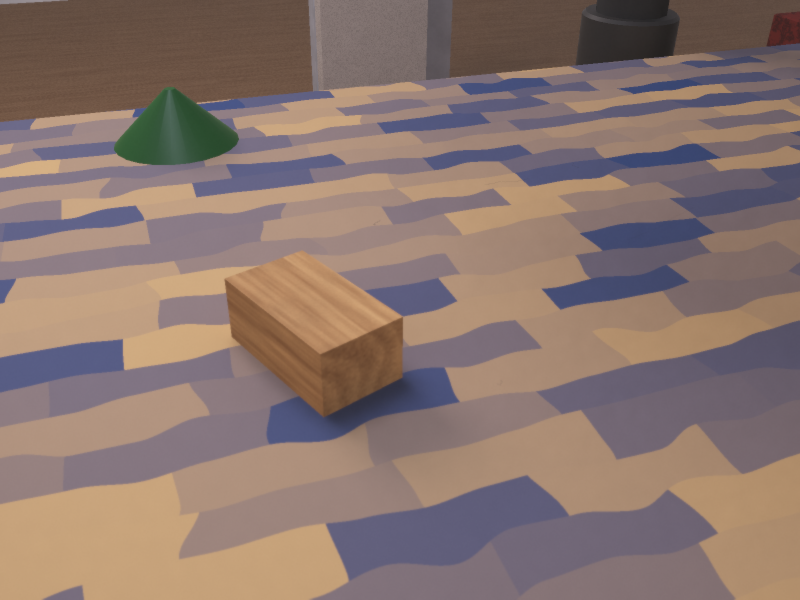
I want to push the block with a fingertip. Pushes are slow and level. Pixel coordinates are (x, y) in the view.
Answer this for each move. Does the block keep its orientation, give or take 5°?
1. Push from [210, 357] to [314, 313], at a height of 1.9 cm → Yes
